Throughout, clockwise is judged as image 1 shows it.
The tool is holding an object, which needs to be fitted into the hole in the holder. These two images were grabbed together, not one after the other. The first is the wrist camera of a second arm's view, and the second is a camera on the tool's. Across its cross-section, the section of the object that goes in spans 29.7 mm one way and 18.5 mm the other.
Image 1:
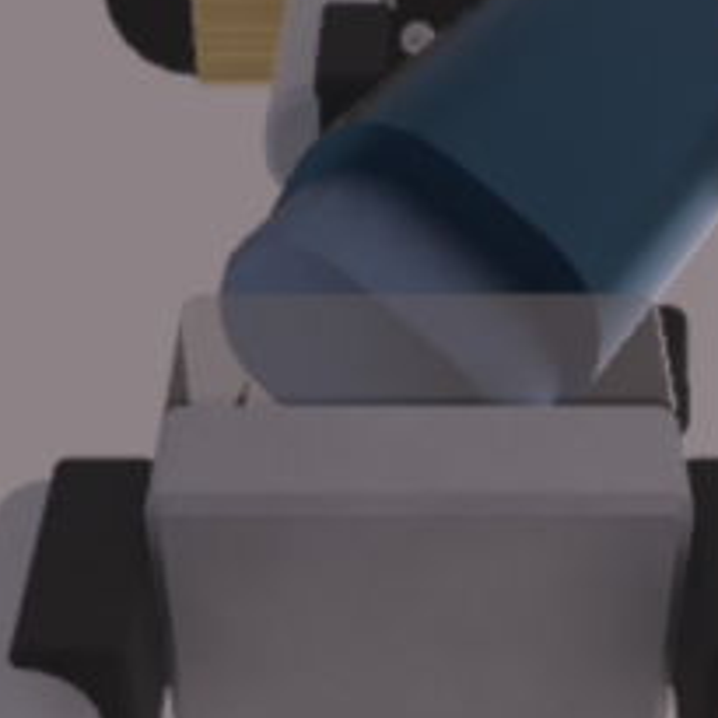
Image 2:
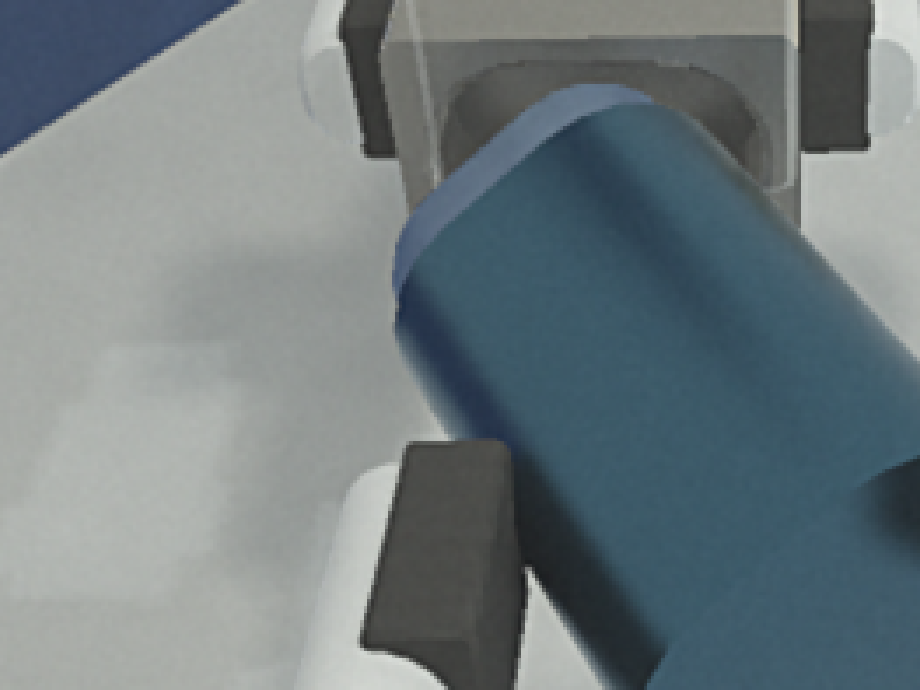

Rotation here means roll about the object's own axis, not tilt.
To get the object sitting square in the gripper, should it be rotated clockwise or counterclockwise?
counterclockwise
